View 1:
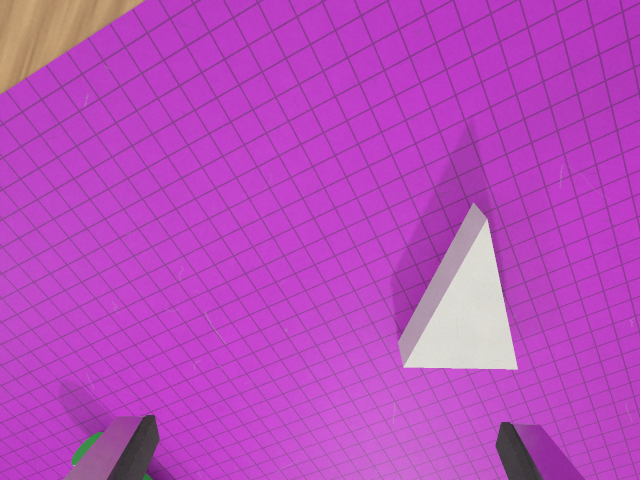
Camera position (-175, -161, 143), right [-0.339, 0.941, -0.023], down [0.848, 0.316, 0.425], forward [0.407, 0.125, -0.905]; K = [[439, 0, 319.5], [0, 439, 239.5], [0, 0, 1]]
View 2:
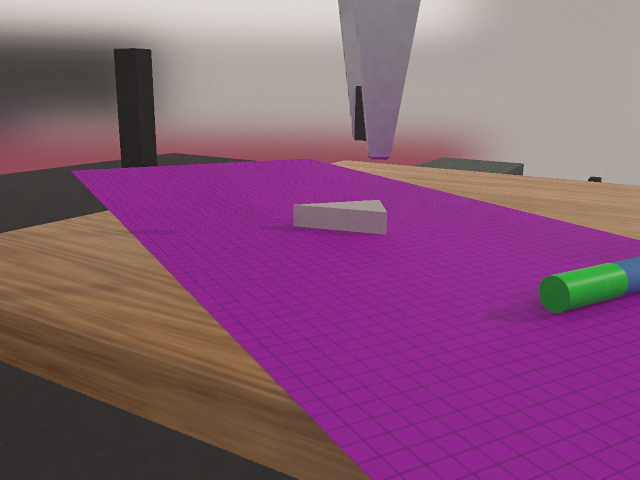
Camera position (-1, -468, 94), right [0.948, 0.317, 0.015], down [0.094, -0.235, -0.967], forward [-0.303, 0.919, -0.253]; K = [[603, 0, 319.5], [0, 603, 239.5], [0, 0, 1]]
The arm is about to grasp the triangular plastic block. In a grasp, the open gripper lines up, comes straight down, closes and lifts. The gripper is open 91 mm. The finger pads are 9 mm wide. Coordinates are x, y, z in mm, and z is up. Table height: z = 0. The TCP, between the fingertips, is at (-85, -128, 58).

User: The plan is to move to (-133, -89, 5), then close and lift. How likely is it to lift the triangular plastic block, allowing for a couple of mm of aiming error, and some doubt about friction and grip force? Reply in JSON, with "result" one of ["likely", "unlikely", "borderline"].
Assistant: {"result": "likely"}

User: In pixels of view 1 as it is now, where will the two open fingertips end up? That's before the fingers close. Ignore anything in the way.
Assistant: (352, 237) and (618, 240)

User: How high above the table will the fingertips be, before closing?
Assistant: 5 mm

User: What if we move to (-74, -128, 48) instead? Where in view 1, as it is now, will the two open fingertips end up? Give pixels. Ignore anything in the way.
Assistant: (163, 422) and (466, 428)

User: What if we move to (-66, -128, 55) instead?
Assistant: (149, 460) and (461, 467)

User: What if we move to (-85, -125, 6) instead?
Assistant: (214, 316) and (456, 319)

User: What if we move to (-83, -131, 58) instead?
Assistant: (145, 426) and (484, 433)
